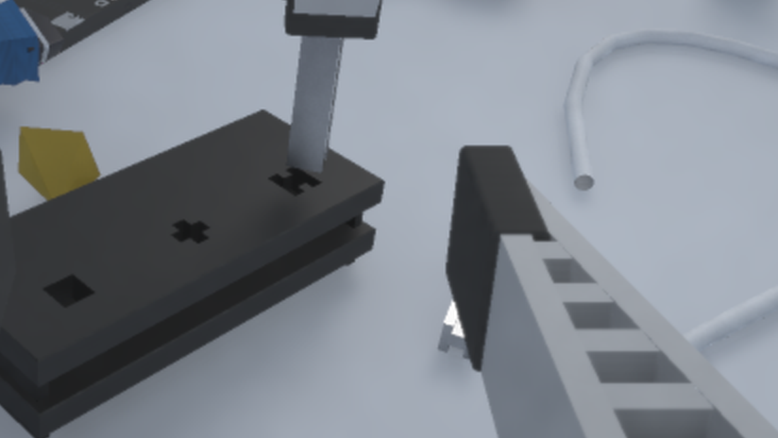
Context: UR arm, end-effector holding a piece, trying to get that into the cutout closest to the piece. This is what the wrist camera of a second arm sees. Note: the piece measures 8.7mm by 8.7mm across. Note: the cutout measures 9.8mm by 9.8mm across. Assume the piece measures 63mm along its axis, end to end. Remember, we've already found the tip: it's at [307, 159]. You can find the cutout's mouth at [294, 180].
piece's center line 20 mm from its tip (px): [316, 88]
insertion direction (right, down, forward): [-0.07, 0.81, 0.58]
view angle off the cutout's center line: 57 degrees

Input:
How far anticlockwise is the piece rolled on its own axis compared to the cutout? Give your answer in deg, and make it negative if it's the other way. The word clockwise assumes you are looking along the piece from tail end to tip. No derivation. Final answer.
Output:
32

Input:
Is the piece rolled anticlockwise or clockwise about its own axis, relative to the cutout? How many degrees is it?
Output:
32 degrees anticlockwise

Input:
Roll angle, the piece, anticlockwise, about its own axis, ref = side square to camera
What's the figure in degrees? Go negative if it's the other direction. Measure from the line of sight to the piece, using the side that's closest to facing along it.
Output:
-7

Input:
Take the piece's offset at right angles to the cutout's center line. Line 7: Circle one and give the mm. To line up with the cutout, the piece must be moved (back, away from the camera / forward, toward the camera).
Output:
Back, away from the camera, 2 mm
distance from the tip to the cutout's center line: 3 mm
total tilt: 0 degrees
